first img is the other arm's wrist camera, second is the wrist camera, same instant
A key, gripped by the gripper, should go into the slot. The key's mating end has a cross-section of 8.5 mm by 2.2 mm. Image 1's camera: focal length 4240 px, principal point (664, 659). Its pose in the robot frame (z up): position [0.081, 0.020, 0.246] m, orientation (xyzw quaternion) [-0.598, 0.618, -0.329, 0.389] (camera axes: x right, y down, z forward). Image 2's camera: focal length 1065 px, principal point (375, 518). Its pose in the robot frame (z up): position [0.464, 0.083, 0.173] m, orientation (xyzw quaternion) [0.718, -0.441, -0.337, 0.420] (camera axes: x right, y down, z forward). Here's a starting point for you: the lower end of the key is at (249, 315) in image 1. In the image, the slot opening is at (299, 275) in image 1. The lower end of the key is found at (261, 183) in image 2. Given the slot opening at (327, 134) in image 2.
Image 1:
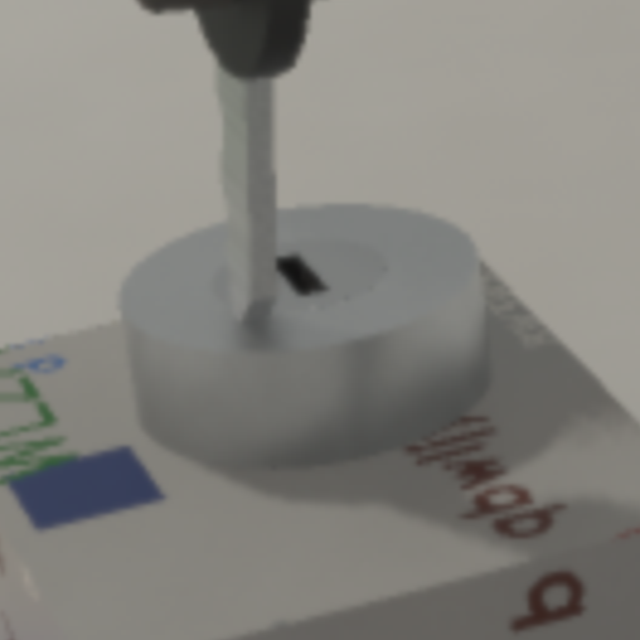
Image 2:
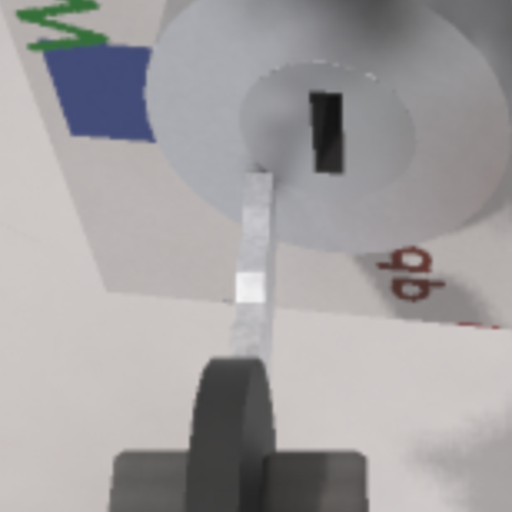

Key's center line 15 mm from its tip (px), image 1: (245, 137)
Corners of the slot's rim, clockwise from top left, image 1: (268, 260), (297, 253), (330, 290), (300, 297)
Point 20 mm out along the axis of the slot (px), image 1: (266, 45)
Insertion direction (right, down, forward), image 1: [0.09, 0.87, 0.48]
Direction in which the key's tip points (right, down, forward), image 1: [-0.02, 0.89, 0.45]
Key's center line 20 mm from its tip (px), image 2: (249, 381)
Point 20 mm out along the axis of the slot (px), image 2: (291, 339)
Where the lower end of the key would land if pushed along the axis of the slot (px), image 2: (261, 181)
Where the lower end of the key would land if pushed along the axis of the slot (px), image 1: (250, 318)
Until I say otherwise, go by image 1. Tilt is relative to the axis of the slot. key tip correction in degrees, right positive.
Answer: 6
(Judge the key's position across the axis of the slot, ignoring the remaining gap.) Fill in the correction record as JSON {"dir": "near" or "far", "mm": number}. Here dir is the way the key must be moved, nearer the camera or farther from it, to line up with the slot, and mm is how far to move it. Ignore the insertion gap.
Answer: {"dir": "far", "mm": 7}
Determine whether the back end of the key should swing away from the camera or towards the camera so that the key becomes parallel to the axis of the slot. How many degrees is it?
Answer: 1° towards
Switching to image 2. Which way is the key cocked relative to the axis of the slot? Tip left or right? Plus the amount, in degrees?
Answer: 6° left
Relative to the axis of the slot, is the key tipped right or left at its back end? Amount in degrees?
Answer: 6° right
